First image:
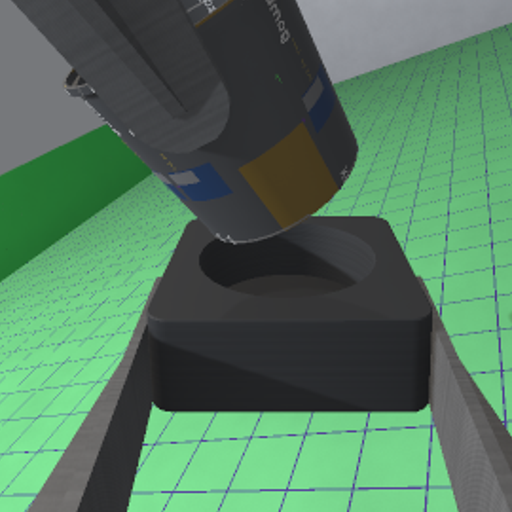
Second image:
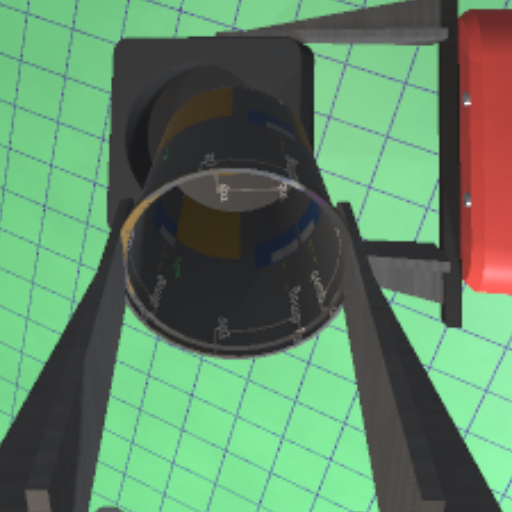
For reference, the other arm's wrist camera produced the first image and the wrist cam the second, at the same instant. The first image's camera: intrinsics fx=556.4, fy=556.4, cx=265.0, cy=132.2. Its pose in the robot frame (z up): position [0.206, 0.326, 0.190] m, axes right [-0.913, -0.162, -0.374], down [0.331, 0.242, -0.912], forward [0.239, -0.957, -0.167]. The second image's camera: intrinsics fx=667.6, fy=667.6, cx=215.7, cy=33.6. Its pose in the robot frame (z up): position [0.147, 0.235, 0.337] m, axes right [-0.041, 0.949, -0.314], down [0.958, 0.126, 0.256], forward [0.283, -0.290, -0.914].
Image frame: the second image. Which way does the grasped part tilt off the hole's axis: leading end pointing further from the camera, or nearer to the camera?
further
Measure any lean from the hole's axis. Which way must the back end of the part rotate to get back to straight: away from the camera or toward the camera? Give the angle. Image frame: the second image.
Away from the camera, 11.1°
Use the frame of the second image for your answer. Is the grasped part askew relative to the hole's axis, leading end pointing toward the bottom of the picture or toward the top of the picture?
up
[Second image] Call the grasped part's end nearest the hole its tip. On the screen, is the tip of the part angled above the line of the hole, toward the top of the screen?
Yes
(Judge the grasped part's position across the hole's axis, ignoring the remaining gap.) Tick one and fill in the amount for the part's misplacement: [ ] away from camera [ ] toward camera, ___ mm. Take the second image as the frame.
Toward camera, 25.3 mm
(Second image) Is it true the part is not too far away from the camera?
Yes
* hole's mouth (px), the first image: (286, 254)
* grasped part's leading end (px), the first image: (279, 178)
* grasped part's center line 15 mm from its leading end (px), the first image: (251, 136)
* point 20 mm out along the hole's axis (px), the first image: (285, 196)
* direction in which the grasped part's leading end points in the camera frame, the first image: [0.50, 0.76, 0.41]
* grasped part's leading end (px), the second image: (235, 152)
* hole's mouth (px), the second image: (194, 138)
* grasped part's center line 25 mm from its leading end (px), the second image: (234, 200)
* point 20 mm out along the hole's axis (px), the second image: (174, 141)
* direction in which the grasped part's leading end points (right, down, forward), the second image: [0.03, -0.38, 0.92]
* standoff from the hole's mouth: 33.7 mm
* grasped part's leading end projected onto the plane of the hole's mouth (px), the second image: (261, 146)
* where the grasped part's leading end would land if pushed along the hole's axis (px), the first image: (281, 293)
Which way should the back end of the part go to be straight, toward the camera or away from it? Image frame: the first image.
Away from the camera, by 17.2°.
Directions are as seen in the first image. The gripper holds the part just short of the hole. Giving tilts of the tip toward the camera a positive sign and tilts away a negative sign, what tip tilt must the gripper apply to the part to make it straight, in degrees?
+17.2°
